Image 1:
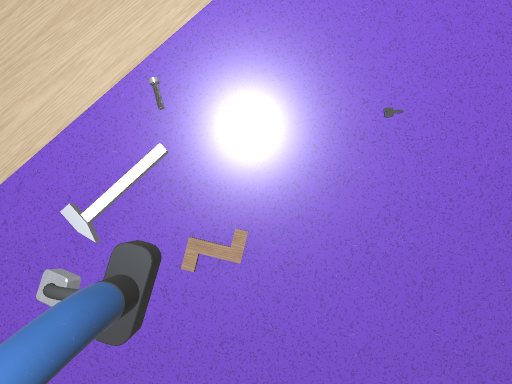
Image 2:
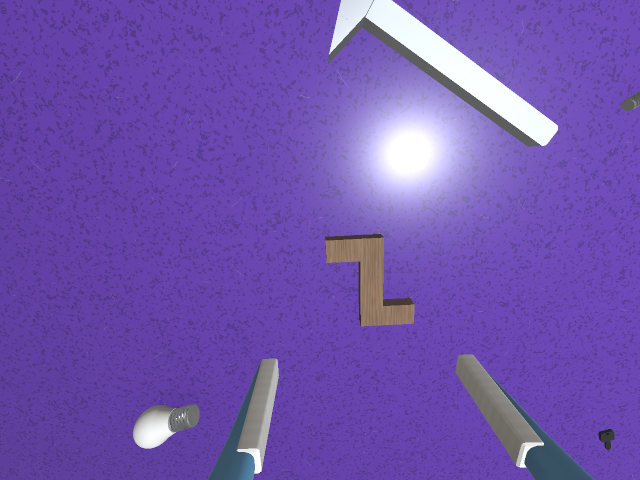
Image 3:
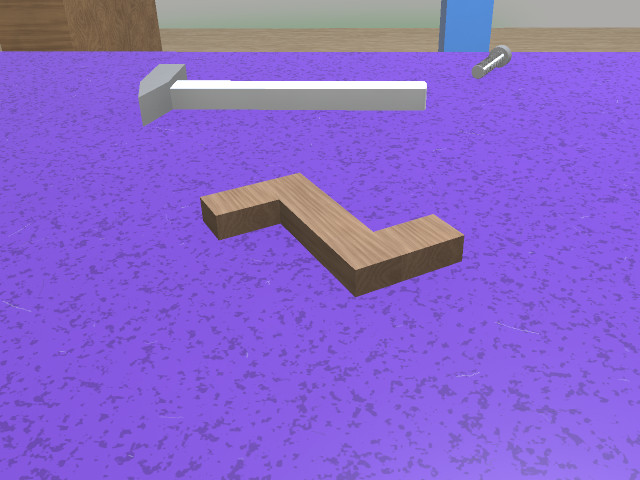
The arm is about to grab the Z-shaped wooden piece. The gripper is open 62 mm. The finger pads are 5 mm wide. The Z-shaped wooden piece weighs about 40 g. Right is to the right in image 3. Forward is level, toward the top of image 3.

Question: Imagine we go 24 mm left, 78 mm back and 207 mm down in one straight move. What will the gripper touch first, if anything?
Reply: The table
